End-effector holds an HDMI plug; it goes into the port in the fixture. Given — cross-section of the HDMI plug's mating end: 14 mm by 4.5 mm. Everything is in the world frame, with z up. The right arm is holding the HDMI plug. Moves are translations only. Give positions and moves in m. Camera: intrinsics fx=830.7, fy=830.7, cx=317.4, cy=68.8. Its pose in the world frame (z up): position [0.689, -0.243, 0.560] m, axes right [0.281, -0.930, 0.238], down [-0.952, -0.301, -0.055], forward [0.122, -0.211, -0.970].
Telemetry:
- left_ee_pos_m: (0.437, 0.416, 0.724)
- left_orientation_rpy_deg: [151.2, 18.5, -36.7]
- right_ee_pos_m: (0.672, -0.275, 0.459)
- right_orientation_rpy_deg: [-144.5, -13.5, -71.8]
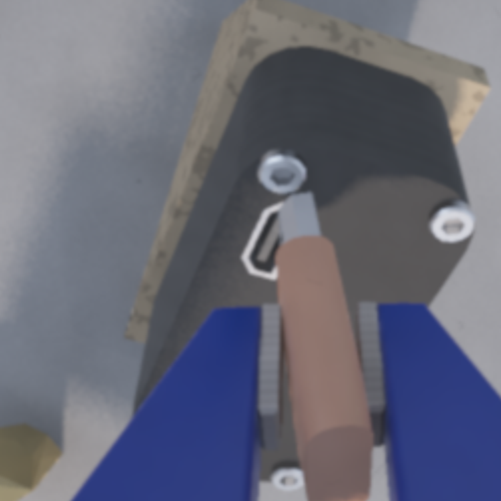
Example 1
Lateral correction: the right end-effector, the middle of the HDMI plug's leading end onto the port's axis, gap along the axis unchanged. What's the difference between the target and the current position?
(-0.009, -0.001, -0.007)
